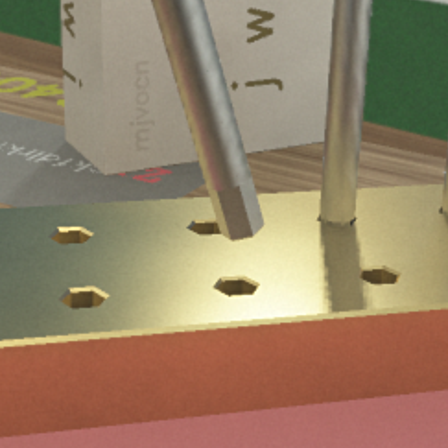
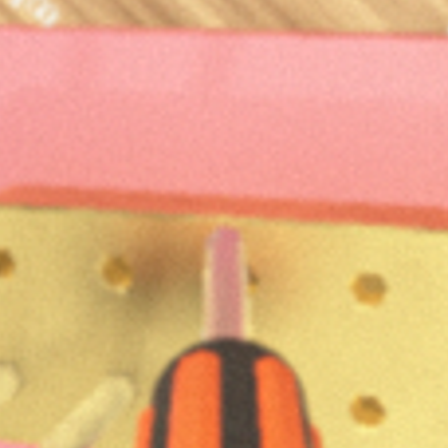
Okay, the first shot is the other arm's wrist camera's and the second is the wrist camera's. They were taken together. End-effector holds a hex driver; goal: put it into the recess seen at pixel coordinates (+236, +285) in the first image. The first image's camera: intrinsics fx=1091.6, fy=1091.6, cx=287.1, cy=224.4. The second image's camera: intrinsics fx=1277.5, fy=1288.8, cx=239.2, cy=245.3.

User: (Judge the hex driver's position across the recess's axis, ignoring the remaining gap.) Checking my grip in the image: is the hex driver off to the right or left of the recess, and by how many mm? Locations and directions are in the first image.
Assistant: Right, 0.9 mm
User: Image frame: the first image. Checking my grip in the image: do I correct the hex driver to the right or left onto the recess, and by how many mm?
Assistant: Left, 0.9 mm
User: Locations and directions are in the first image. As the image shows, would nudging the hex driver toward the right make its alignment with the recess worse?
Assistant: Yes
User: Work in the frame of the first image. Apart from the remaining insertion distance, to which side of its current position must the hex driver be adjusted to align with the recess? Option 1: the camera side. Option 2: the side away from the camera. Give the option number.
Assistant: 2
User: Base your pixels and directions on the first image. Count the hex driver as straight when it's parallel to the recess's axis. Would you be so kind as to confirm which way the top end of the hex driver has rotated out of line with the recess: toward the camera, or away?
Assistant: Toward
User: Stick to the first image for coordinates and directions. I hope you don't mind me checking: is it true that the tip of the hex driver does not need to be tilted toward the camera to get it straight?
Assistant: No
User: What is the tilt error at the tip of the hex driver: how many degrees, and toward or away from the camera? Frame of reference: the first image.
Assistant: 4° away from the camera
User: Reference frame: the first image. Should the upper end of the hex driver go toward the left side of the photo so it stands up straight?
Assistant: No
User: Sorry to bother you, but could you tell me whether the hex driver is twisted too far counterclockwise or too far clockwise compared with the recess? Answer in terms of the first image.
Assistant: Clockwise
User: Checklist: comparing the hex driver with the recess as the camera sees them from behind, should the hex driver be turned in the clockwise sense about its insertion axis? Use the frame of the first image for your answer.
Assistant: No
